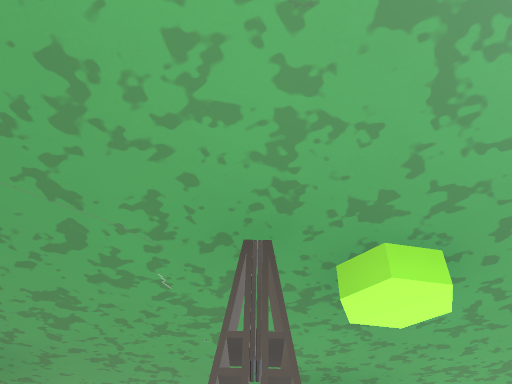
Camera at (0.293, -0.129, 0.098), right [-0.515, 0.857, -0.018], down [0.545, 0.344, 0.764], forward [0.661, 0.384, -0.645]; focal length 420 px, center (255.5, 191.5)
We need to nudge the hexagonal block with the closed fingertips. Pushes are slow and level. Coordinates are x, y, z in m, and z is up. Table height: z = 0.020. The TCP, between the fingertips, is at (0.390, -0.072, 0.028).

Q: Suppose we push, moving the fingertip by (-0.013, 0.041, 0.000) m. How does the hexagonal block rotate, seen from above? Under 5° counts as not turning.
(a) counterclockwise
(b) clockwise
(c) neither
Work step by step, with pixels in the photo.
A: The push goes from (257, 255) to (384, 273).
In the photo, it goes mostly right.
The center of mass is at (393, 288). Projected to the push's height, it's at (394, 293).
The push's line passes above the center of mass.
Pushing right, above the center of mass, turns it clockwise.
Answer: b
